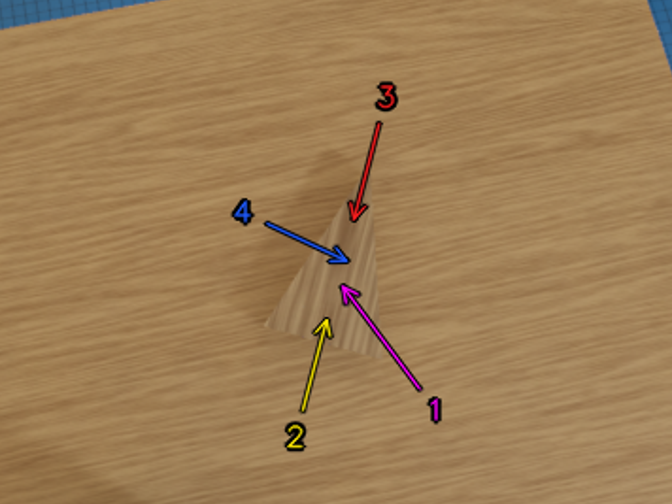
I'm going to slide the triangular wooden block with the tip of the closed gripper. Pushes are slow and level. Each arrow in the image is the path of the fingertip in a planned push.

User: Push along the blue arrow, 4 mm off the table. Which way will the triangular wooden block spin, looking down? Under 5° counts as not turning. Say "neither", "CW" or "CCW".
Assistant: CW
